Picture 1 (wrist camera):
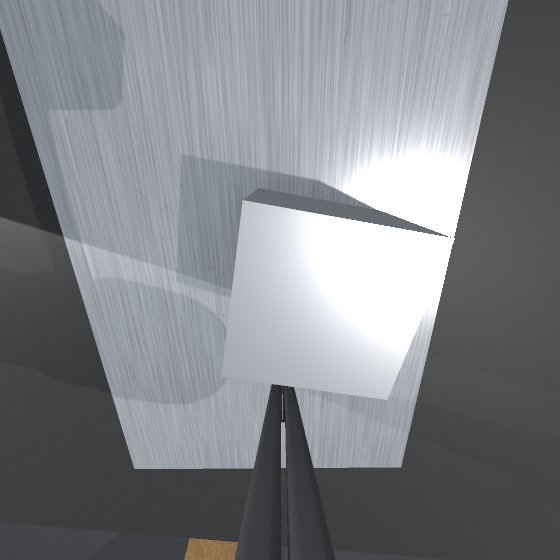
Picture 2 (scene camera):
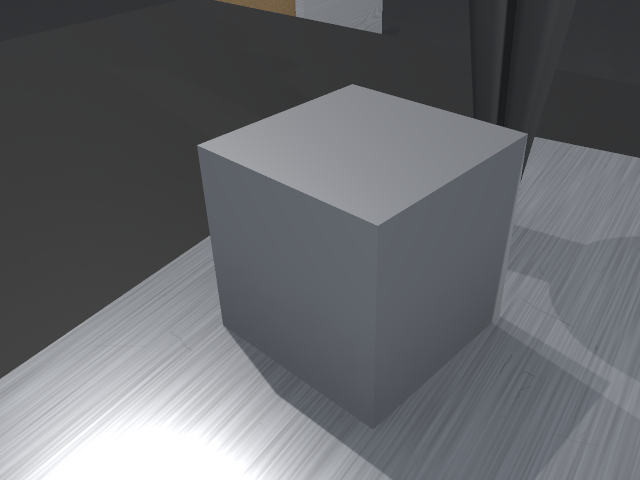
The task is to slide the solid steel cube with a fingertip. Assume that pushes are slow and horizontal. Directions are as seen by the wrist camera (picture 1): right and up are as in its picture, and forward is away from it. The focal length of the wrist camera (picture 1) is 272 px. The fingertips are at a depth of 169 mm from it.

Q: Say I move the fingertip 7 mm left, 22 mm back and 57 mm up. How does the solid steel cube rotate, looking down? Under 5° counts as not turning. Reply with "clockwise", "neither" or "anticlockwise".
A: clockwise
